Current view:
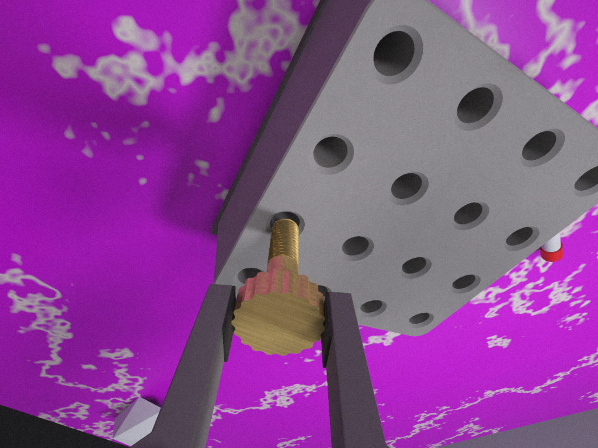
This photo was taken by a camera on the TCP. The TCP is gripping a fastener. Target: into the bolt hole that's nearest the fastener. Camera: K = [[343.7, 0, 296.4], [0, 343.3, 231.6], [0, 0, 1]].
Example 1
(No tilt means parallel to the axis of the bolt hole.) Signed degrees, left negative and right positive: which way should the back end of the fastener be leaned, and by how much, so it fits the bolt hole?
+6.3°

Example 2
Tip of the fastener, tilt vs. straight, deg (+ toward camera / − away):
-9.6°

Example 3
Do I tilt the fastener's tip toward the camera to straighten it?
Yes.

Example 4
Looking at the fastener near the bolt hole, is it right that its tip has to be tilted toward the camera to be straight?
Yes
